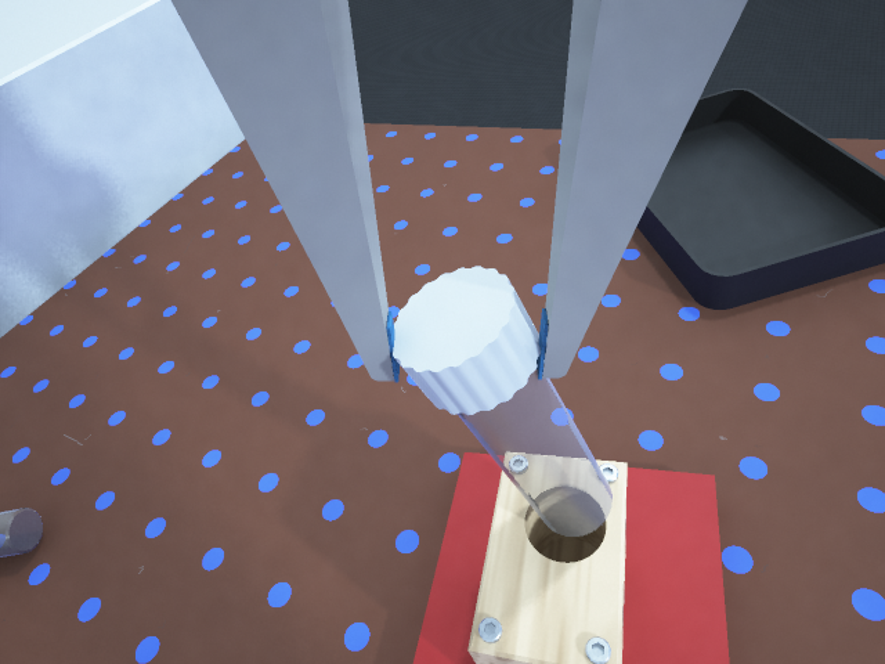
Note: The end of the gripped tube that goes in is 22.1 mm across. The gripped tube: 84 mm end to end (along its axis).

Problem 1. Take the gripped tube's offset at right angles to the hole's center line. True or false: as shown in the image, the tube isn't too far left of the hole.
True
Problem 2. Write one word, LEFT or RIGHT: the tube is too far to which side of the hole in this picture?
RIGHT
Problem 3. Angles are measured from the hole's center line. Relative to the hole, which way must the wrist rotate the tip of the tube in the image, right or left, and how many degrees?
Left, 14 degrees
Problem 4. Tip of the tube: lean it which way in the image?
Left
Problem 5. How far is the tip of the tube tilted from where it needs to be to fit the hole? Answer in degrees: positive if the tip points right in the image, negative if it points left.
+14°
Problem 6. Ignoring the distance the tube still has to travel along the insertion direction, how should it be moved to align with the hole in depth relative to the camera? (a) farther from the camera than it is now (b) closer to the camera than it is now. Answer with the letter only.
b
